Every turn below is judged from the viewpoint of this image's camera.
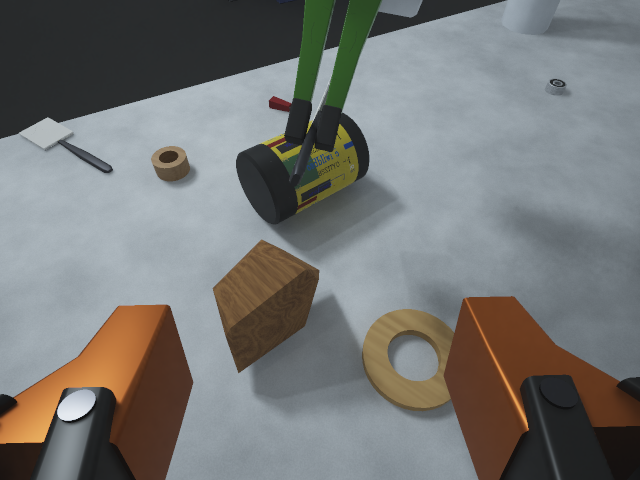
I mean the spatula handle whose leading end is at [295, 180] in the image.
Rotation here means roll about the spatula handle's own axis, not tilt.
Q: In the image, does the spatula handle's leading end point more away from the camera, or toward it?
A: toward
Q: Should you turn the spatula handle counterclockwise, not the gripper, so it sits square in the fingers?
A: yes
